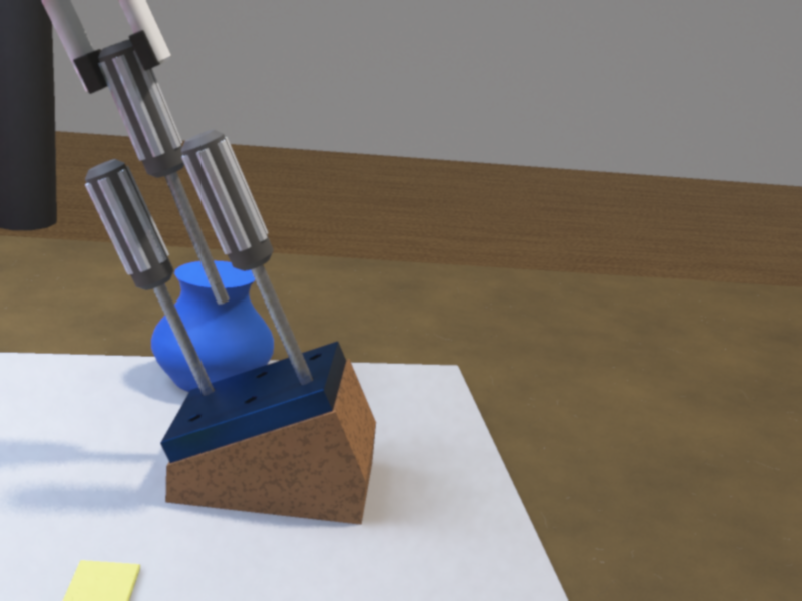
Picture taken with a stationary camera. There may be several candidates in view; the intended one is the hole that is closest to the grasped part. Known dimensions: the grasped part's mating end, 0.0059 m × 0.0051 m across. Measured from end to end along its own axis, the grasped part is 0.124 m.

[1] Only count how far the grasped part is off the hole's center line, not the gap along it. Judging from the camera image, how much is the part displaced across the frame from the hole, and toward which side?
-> 2.0 mm toward the left

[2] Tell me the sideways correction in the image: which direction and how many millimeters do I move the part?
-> Right, 2.0 mm

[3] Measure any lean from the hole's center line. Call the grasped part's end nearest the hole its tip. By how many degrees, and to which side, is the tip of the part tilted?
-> 1.6° to the left
